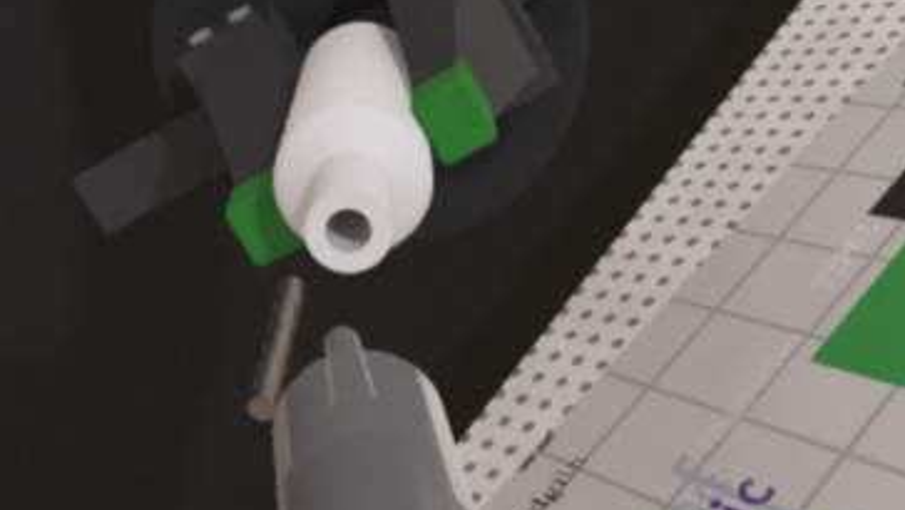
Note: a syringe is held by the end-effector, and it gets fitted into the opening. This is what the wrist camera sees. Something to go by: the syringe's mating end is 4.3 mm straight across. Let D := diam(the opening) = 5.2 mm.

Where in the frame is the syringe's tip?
[341, 343]
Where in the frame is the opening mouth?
[348, 231]
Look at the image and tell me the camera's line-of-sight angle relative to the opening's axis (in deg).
19°
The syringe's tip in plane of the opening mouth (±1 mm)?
no
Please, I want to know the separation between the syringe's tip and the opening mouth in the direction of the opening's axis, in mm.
19.4 mm
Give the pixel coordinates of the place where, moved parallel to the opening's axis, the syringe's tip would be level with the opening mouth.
[347, 273]
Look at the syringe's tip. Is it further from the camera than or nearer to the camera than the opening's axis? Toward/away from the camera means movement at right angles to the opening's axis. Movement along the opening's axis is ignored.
further
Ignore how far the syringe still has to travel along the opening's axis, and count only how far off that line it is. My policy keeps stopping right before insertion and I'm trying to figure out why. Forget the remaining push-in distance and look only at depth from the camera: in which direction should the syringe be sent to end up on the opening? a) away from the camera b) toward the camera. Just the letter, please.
b
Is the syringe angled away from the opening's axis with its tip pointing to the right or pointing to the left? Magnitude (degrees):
left, 7°
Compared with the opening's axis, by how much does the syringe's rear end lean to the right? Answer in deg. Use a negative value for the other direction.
7
